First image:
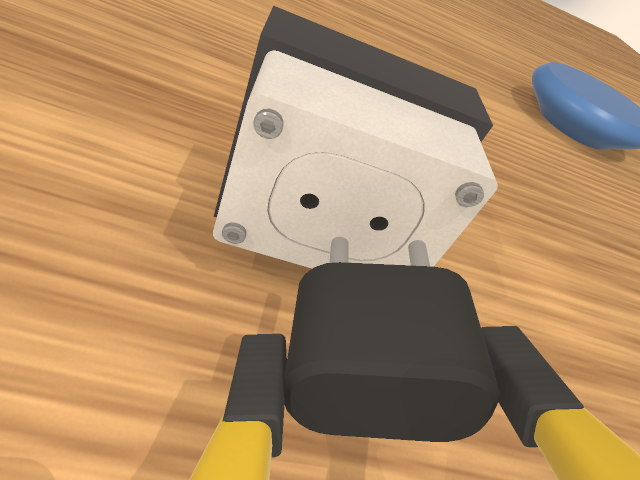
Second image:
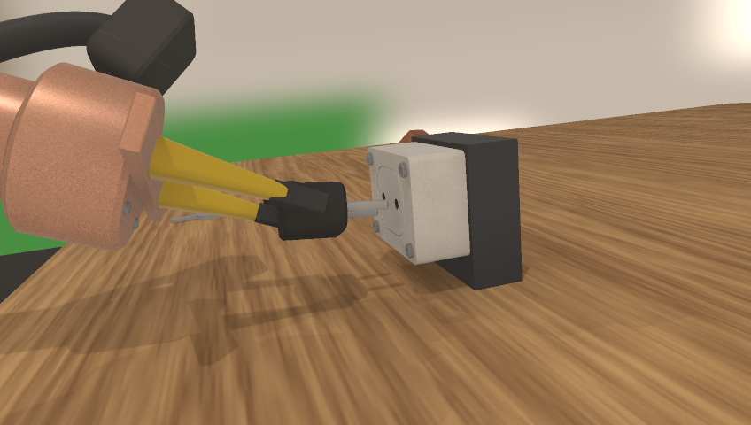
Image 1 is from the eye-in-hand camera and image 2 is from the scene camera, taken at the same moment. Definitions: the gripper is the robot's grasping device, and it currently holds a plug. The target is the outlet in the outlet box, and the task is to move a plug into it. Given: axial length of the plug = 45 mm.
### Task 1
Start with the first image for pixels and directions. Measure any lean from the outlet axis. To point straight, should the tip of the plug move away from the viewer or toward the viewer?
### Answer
toward
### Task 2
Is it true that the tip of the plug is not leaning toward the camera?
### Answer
Yes
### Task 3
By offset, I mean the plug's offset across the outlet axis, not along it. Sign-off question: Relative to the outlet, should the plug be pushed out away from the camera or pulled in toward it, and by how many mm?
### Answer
In toward the camera, 5 mm
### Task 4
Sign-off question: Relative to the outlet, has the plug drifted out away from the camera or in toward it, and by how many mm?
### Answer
Out away from the camera, 5 mm
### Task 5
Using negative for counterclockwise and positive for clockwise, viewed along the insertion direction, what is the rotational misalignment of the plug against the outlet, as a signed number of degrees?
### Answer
-20°
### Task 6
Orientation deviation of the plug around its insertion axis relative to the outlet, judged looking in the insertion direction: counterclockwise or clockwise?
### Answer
counterclockwise
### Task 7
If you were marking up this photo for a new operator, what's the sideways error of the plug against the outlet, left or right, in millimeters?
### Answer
Right, 8 mm
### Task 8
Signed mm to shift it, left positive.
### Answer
8 mm
